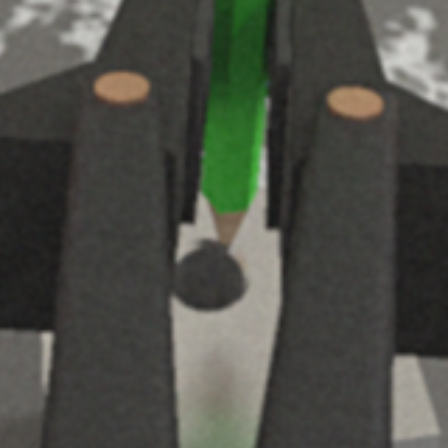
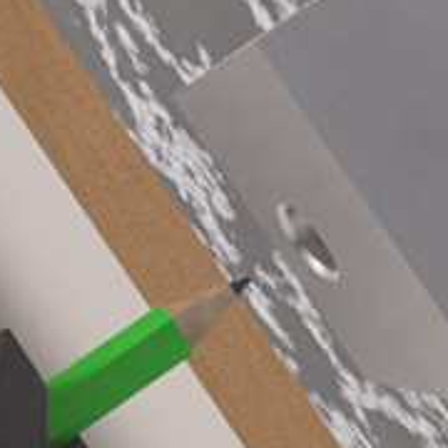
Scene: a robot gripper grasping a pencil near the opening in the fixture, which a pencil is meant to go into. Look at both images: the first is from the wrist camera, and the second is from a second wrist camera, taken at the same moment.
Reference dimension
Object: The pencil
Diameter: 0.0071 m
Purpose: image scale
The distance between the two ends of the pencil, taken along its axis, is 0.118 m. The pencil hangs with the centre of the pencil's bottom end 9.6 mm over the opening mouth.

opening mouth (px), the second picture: (306, 242)
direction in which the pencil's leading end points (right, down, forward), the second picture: [0.83, -0.54, 0.12]
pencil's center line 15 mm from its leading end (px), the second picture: (146, 349)
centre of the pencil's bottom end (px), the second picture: (249, 278)
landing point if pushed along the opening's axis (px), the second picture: (313, 232)

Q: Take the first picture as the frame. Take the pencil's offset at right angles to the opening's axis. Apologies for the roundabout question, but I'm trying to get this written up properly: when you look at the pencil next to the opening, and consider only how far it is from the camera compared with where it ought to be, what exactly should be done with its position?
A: Move it farther from the camera

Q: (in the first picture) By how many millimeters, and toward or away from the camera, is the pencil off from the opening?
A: 4.1 mm toward the camera.
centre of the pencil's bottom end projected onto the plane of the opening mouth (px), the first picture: (222, 302)
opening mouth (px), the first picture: (208, 274)
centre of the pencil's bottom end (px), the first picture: (225, 252)
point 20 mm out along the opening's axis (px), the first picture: (213, 167)
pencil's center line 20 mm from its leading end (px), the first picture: (234, 137)
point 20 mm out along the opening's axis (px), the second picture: (176, 335)
